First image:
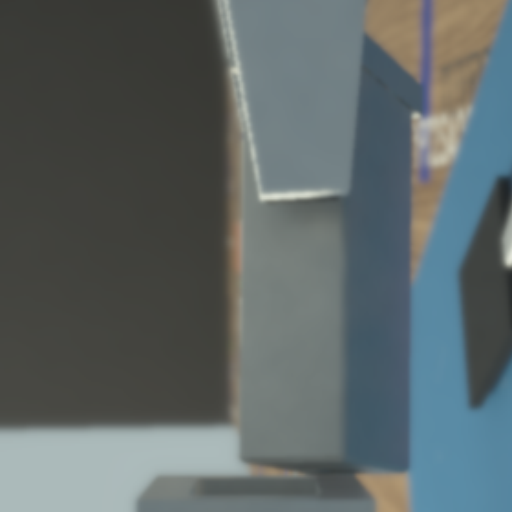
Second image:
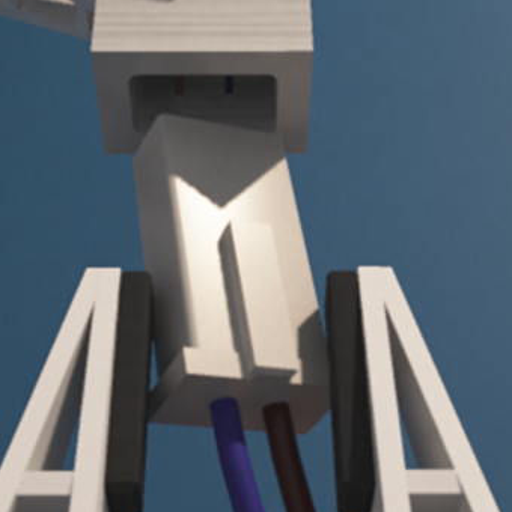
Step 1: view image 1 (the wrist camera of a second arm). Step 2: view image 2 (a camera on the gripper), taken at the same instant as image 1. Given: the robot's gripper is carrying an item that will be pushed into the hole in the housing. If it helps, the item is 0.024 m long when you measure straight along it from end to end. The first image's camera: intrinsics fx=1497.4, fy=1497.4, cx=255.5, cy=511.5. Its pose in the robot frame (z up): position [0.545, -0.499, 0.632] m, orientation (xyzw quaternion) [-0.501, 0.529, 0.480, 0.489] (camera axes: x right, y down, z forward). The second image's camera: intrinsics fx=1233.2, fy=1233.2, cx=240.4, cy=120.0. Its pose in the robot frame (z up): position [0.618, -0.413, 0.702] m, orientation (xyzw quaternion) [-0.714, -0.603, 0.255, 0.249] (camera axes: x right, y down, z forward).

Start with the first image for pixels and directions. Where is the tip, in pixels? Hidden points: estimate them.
(327, 468)
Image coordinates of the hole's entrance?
(255, 486)
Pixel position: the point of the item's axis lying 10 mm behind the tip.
(328, 299)
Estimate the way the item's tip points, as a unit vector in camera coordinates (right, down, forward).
[-0.01, 1.00, -0.04]
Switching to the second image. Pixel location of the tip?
(206, 146)
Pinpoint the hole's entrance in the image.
(203, 105)
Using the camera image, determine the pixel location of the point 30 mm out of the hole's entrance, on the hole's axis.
(196, 441)
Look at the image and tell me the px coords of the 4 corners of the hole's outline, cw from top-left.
(127, 74), (278, 74), (276, 133), (133, 134)
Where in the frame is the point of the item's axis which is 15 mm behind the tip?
(231, 296)
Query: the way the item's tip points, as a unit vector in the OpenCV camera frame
[-0.15, -0.75, 0.64]
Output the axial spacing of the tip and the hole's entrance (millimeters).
1 mm
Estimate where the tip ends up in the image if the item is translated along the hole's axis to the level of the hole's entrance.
(206, 137)
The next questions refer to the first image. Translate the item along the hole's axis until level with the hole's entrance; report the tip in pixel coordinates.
(327, 486)
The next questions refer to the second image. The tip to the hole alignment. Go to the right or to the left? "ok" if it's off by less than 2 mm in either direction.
ok
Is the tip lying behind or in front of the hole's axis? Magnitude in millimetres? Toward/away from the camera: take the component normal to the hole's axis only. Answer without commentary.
behind, 4 mm
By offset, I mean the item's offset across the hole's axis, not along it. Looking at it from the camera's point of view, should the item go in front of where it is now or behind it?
front
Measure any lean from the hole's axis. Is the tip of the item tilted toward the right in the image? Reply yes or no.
no
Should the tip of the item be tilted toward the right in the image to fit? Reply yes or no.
yes
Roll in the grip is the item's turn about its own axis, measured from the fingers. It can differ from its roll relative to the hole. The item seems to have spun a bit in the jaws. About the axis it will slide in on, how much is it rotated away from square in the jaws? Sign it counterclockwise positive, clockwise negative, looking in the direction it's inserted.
-24.9°
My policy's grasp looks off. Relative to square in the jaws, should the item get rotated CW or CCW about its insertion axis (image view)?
CCW
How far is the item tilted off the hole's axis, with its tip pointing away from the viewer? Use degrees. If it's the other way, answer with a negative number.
-0.4
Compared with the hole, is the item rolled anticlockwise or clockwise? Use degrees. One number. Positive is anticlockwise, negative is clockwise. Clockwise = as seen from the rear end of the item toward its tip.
-24.8
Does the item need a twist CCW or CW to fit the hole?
It needs a 24.8° twist CCW.
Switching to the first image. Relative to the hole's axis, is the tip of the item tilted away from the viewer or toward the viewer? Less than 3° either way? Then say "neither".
toward
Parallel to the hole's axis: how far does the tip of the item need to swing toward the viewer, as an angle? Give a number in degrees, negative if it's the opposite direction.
-8.1
